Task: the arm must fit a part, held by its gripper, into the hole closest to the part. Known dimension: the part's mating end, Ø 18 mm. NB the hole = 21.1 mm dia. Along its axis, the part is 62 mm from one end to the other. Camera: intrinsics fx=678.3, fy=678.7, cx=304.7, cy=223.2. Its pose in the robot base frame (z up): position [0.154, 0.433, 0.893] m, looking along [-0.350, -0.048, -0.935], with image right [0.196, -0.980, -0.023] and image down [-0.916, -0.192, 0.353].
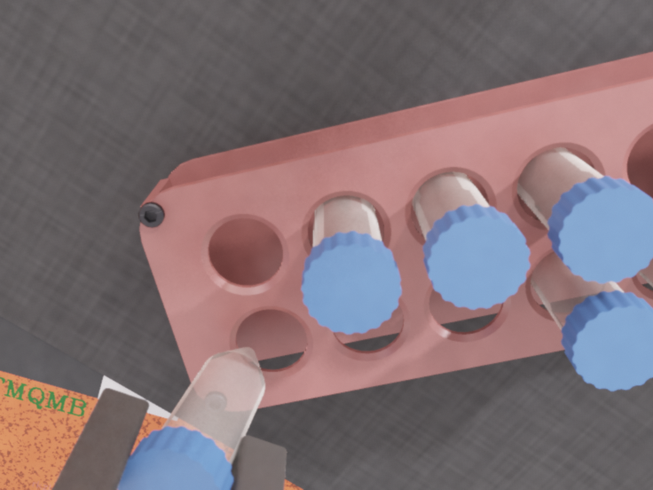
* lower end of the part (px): x=247, y=354
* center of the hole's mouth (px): x=271, y=343
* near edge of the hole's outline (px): x=276, y=312
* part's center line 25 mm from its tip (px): x=222, y=399
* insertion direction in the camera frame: [0.02, -0.35, 0.94]
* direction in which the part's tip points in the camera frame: [0.18, -0.28, 0.94]
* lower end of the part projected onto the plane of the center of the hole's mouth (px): x=248, y=351

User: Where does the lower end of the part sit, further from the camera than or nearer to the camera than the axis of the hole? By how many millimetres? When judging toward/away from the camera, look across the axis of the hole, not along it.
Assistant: 4 mm further

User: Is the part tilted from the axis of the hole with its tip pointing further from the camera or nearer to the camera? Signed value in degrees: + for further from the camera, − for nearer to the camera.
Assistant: 2

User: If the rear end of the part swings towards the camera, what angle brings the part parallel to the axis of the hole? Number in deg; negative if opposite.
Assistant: -2

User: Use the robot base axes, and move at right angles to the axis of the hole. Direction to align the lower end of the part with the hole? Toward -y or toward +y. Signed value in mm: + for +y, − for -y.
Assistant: -6

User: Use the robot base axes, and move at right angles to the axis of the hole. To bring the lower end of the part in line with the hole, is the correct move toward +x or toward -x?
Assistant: +x

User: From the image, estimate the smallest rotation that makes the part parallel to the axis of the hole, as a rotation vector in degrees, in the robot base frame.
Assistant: [9, -2, 0]

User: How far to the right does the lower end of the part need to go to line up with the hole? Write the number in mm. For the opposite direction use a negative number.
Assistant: 6

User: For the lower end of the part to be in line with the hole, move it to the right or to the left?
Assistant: right
